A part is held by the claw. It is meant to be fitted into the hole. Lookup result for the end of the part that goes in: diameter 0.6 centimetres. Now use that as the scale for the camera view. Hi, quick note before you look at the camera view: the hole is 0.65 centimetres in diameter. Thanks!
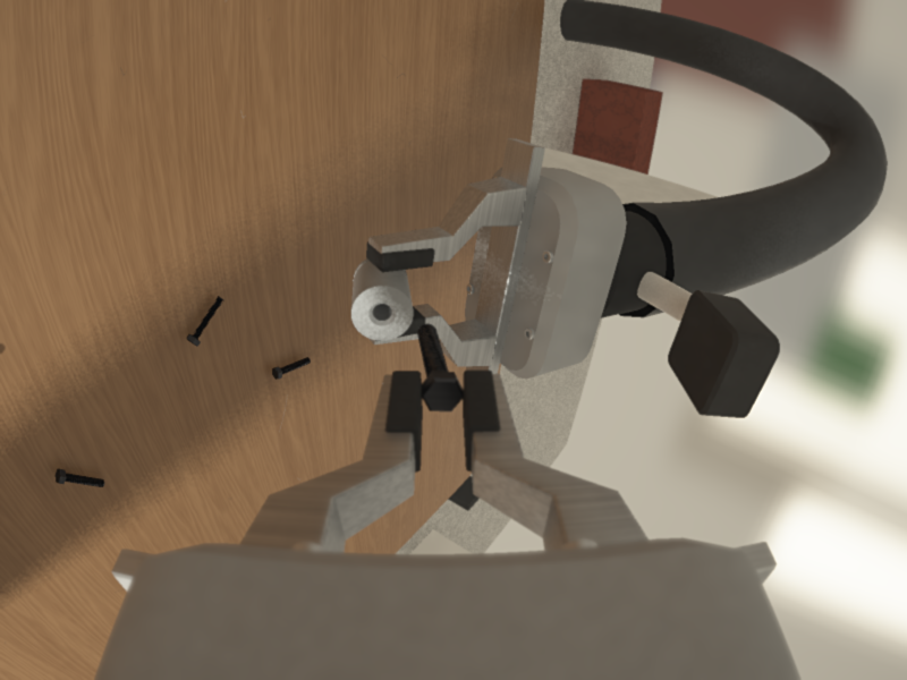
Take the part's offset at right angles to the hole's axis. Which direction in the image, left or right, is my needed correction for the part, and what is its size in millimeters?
Left, 13 mm
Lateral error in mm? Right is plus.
13 mm
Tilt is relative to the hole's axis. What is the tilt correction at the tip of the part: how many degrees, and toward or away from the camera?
5° toward the camera
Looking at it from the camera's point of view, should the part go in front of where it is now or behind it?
behind
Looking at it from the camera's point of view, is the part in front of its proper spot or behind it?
front
